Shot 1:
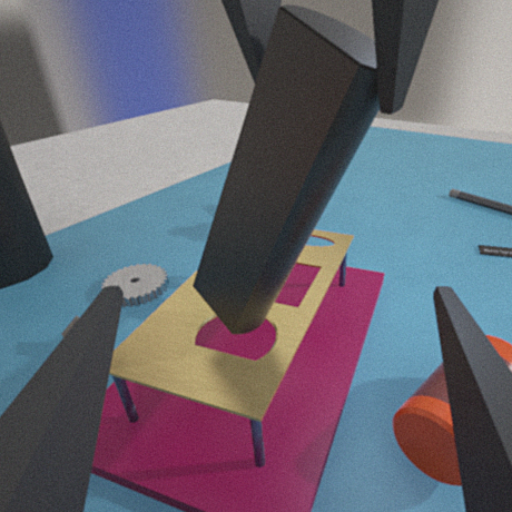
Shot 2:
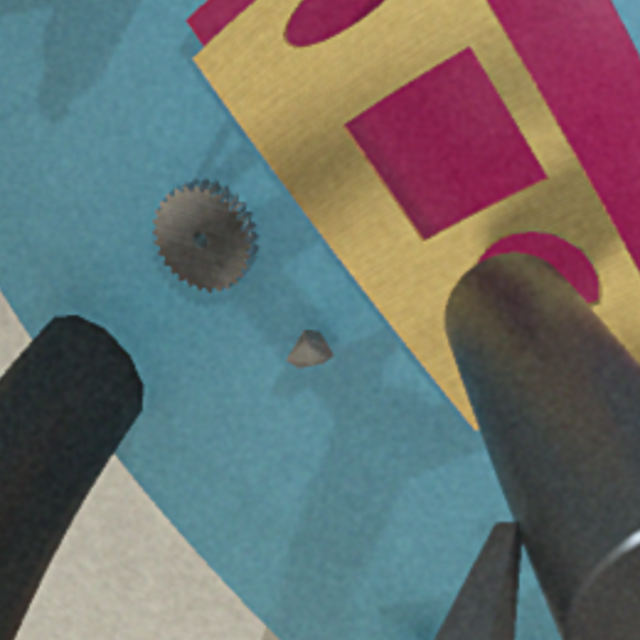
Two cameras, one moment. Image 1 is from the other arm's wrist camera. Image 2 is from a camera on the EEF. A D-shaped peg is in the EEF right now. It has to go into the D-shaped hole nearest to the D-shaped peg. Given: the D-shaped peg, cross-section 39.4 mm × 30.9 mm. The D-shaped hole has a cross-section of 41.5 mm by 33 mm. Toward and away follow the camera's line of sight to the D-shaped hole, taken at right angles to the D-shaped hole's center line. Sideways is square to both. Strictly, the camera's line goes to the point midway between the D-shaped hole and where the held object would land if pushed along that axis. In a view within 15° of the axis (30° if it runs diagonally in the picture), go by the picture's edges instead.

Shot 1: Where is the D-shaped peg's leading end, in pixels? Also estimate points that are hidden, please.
(229, 302)
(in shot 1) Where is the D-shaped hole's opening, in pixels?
(235, 335)
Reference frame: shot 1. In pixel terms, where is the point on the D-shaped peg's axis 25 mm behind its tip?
(243, 268)
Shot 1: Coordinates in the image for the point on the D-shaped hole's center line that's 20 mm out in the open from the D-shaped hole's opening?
(231, 304)
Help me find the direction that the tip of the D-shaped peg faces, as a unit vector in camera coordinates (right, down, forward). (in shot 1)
[-0.36, 0.65, 0.67]
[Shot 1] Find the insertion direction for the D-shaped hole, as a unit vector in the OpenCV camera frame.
[0.02, 0.83, 0.55]
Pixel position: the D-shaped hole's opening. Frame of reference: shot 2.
(534, 291)
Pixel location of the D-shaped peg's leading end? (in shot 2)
(509, 314)
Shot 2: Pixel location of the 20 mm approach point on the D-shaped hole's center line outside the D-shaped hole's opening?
(524, 325)
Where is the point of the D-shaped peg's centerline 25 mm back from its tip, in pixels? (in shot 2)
(528, 348)
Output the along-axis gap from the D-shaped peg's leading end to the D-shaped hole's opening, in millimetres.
17.5
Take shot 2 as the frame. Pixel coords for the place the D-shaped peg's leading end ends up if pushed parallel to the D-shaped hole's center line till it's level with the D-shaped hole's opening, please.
(519, 285)
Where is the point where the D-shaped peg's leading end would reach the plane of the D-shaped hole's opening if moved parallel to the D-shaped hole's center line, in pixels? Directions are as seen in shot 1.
(232, 329)
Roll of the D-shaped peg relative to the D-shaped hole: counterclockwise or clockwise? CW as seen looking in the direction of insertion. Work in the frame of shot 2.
Clockwise
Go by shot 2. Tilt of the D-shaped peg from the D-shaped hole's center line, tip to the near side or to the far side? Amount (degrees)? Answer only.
17° to the far side
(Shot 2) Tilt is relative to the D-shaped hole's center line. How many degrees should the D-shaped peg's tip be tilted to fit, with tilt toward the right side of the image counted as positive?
19°
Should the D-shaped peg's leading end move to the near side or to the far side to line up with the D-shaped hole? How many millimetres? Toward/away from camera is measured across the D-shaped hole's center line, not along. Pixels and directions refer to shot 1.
5.2 mm to the near side
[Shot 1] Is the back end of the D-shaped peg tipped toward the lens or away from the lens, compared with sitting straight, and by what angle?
Toward the lens, 16°
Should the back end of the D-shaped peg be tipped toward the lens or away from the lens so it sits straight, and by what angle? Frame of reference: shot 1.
Away from the lens, 16°
